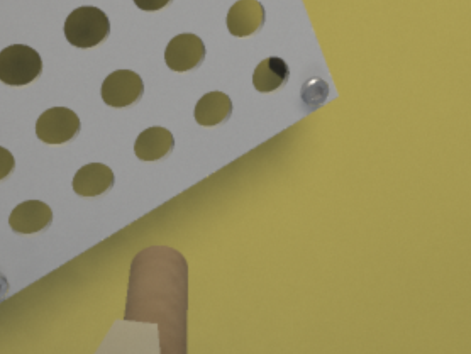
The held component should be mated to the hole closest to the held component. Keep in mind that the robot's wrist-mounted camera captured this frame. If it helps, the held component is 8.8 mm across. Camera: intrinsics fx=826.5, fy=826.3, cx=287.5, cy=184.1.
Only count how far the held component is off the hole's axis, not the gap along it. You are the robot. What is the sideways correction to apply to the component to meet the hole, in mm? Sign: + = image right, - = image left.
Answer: -3 mm
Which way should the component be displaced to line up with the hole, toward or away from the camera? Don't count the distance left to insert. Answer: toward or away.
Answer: toward
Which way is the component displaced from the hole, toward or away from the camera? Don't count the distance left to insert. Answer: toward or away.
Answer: away
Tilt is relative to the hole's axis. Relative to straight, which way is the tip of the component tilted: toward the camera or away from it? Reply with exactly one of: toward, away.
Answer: away
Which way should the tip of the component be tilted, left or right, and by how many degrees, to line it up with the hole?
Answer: Left, 18 degrees
